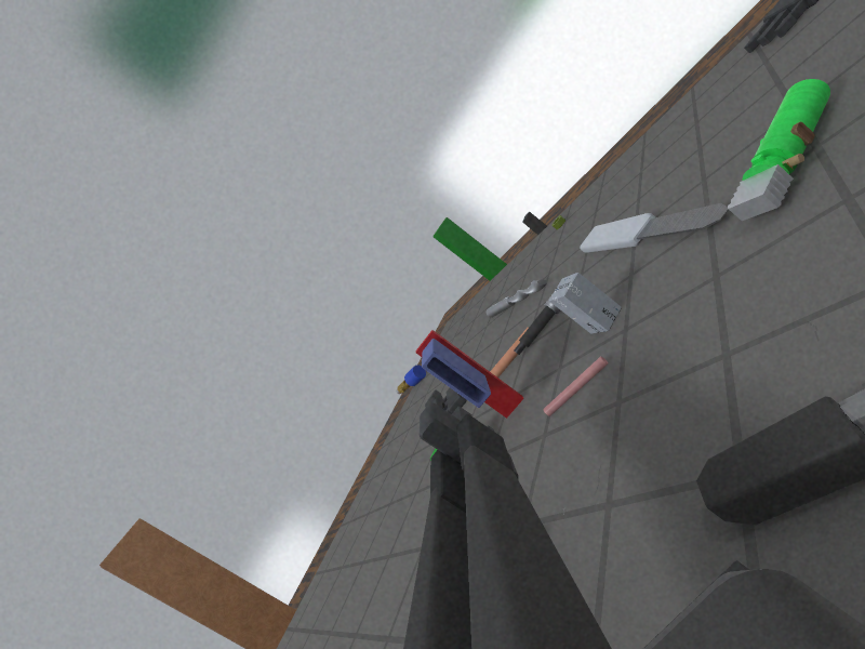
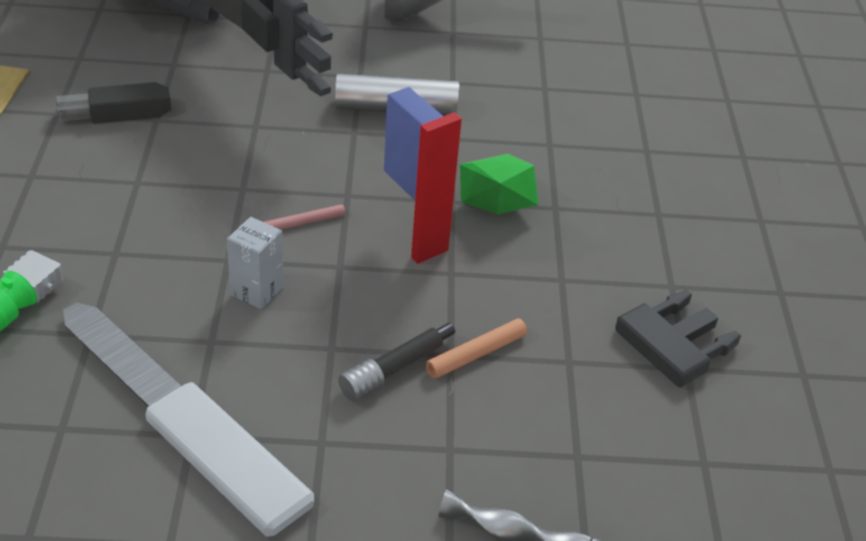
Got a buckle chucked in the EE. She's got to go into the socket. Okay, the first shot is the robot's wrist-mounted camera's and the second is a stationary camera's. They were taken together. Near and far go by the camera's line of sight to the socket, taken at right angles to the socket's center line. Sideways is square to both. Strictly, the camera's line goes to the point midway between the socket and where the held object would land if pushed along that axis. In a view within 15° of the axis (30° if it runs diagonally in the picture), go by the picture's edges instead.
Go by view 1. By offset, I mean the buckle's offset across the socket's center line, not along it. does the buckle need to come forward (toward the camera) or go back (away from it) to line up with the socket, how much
back, 4 mm
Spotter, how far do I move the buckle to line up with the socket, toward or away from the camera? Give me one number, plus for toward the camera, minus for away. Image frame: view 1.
-4 mm
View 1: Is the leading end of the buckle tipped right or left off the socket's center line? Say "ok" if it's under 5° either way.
ok
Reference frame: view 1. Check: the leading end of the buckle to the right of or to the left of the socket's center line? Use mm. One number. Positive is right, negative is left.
0
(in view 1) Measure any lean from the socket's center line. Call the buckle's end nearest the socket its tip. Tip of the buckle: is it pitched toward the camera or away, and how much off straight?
Away, 2°
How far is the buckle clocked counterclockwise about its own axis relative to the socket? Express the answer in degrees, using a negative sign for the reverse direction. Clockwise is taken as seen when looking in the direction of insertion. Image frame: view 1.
1
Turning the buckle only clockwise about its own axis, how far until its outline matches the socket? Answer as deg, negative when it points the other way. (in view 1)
1
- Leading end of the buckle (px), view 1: [460, 414]
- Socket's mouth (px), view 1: [456, 380]
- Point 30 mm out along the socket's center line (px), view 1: [459, 402]
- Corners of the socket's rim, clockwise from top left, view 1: [433, 356], [486, 394], [478, 404], [425, 366]
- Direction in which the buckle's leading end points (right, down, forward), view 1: [-0.02, -0.20, 0.98]
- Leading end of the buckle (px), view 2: [326, 65]
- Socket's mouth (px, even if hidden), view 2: [396, 129]
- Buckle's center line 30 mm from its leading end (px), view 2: [289, 33]
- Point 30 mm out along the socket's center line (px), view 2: [357, 94]
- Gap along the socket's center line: 52 mm
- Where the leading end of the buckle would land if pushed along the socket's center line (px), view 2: [391, 125]
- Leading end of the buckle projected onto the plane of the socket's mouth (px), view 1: [454, 373]
